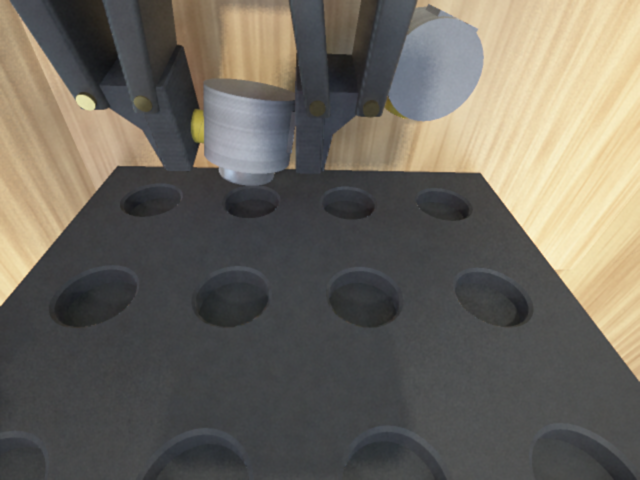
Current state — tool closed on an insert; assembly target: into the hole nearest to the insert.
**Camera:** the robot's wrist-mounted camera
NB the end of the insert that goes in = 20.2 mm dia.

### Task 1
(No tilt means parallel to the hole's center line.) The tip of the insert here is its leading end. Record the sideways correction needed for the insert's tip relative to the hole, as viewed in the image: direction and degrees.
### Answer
Right, 9°
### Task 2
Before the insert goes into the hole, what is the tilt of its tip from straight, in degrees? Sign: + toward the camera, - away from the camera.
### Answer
+7°
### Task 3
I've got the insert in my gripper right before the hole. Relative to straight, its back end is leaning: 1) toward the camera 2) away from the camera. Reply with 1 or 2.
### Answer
2
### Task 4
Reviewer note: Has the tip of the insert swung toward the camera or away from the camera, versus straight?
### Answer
The tip has swung 7° toward the camera.
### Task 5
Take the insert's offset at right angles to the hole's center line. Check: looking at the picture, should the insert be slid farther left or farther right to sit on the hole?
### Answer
Farther right
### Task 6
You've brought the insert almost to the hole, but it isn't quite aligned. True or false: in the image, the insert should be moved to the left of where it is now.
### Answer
False
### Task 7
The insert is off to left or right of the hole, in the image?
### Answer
Left
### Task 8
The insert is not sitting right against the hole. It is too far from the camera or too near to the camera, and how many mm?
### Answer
Too near to the camera, by 4.7 mm.
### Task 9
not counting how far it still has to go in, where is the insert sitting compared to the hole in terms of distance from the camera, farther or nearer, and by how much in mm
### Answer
nearer, 4.7 mm
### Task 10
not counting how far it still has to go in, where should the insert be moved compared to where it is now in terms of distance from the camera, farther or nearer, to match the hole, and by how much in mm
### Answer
farther, 4.7 mm
